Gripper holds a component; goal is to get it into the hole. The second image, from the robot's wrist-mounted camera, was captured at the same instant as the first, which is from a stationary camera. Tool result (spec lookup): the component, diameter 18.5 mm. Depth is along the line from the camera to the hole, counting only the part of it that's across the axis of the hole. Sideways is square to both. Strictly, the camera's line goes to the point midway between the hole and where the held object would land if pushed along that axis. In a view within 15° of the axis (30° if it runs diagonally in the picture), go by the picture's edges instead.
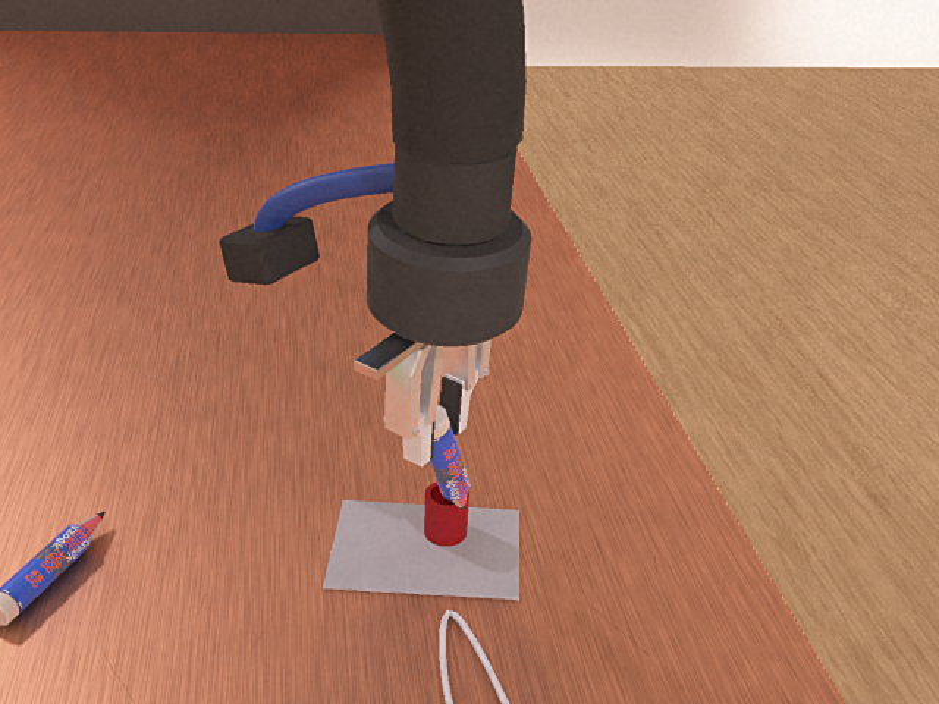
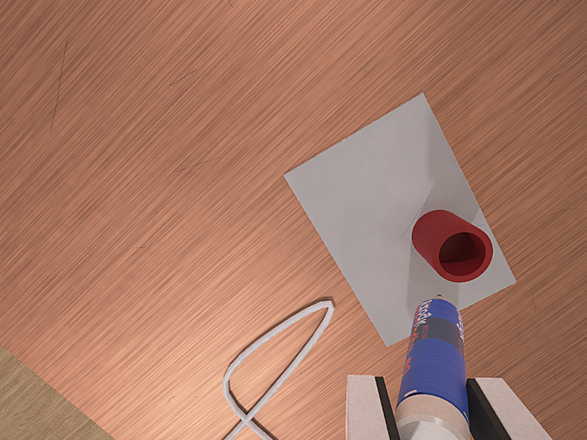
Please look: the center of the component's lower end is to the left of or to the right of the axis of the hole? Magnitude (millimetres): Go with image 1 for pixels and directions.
right, 11 mm

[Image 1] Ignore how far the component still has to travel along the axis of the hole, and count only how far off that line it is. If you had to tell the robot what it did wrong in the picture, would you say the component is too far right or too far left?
I'd say it's too far right.

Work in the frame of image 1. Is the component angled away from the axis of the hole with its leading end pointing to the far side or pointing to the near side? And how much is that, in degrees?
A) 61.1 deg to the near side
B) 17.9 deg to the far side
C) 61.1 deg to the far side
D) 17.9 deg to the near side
B

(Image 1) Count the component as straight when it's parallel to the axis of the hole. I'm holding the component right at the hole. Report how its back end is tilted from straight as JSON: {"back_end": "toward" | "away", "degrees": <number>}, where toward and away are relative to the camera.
{"back_end": "toward", "degrees": 17.9}

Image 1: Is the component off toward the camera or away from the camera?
toward the camera

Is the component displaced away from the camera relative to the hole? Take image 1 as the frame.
No
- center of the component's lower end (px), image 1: (463, 508)
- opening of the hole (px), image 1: (447, 494)
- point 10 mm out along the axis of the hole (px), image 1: (447, 481)
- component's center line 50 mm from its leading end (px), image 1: (447, 463)
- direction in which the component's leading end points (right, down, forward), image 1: [0.18, 0.64, 0.75]
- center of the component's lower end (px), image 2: (439, 296)
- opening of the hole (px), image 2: (462, 254)
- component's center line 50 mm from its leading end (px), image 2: (435, 351)
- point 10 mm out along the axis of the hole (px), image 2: (471, 262)
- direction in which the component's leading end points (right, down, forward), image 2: [0.38, -0.19, 0.91]
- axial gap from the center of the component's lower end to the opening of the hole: 5 mm
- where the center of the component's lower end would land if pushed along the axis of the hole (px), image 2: (436, 291)
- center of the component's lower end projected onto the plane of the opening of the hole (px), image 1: (462, 514)
